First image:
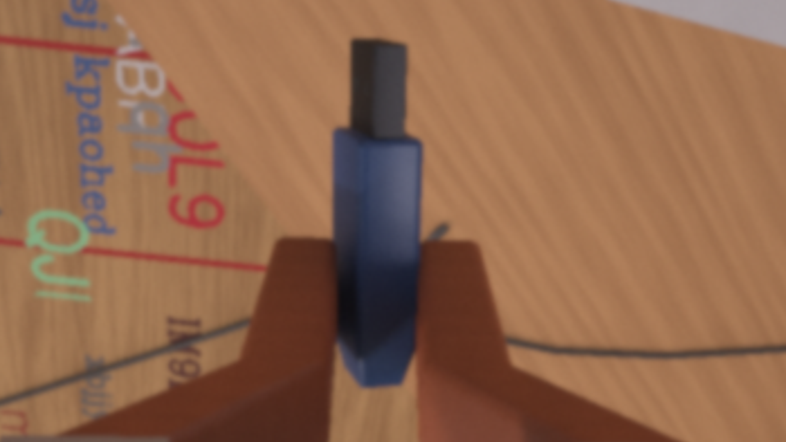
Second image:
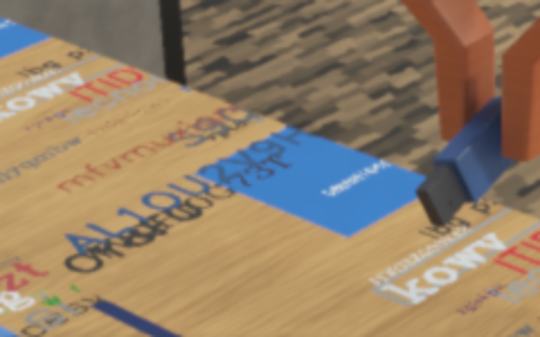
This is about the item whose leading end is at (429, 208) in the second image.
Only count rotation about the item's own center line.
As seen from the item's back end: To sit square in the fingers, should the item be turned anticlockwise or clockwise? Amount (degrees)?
17° anticlockwise
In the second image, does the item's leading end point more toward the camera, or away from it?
Toward
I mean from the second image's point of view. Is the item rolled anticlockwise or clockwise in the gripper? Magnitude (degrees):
17° anticlockwise
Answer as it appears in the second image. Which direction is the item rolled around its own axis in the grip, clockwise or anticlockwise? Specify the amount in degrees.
17° anticlockwise
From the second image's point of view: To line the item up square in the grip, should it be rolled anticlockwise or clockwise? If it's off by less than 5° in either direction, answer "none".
Clockwise
